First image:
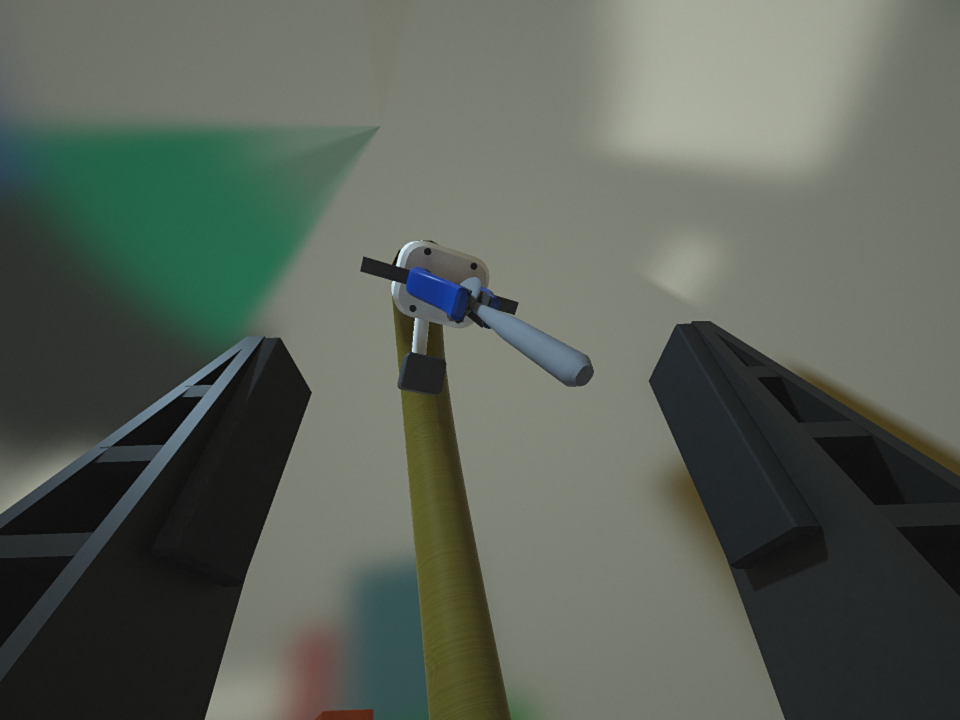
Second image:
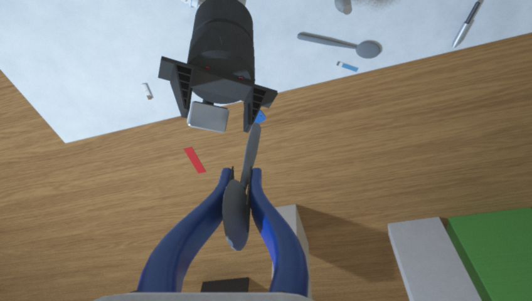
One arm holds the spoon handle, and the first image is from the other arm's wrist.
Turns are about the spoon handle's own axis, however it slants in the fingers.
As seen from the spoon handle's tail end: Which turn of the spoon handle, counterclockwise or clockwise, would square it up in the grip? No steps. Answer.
Clockwise
